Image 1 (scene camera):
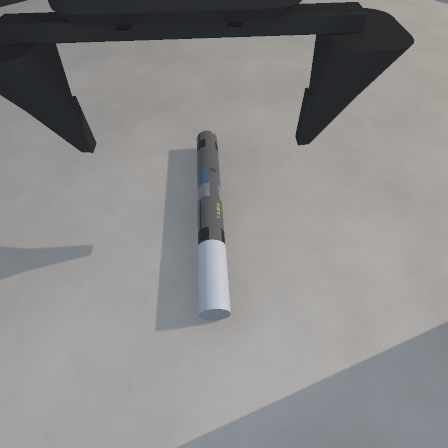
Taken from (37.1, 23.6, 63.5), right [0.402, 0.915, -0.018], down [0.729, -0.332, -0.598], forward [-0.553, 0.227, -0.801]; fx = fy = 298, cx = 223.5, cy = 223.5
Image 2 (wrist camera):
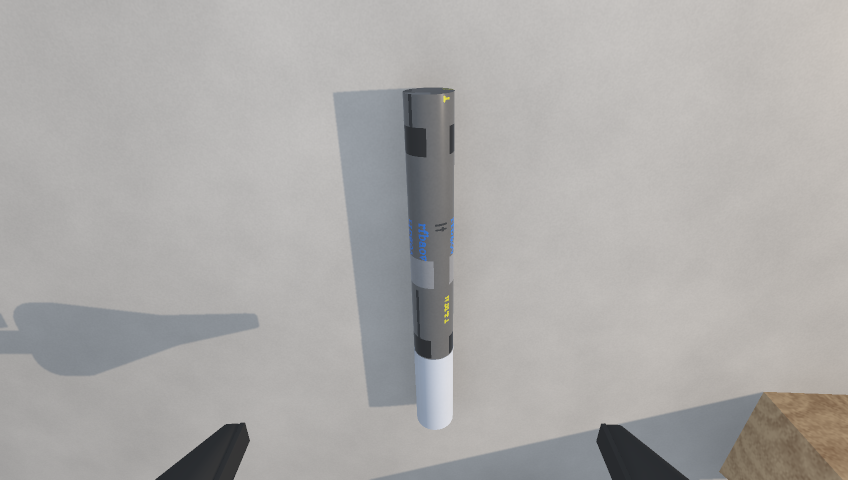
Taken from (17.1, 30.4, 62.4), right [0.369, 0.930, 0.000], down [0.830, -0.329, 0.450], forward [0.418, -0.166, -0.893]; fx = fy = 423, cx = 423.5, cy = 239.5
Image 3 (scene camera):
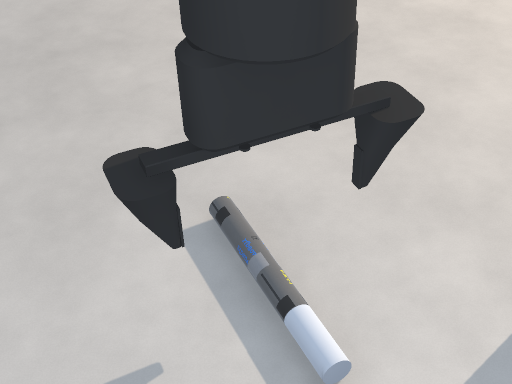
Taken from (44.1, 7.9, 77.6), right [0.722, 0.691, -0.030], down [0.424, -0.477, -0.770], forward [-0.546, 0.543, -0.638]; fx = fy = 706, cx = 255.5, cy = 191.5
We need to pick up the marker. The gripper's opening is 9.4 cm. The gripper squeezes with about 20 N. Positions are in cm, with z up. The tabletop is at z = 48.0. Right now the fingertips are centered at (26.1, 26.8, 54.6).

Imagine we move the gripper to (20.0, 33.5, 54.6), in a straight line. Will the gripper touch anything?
No.

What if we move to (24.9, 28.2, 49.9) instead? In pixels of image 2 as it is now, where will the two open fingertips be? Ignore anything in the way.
(311, 283) and (581, 284)

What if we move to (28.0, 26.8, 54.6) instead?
(282, 472) and (609, 473)

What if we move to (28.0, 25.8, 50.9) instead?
(289, 385) and (544, 385)
